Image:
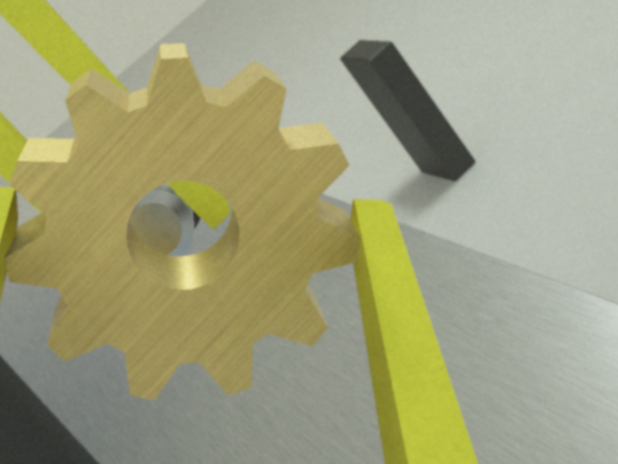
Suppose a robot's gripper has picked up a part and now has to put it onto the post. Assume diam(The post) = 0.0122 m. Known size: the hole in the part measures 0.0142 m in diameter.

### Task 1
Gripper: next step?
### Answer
Swing the part's tail end 13° toward the top of the picture, pivoting on its leading end. Shift the part 4.0 mm left and 4.7 mm toward the bottom of the picture. Then slide it straight on.
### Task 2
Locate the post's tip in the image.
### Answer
(154, 230)
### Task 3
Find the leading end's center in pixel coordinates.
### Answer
(180, 207)
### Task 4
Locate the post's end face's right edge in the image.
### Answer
(181, 230)
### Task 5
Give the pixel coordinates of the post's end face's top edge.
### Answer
(154, 203)
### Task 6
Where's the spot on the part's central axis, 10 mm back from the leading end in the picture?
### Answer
(182, 229)
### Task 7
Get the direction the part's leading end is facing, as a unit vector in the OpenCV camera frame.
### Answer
[-0.05, -0.21, 0.98]
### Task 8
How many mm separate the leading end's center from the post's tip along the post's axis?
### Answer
Unclear from nearly end-on: roughly 13 to 30 mm. A side view would settle it.
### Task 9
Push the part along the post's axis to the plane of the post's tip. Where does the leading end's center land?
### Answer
(180, 199)
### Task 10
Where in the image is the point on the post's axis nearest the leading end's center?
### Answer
(150, 241)
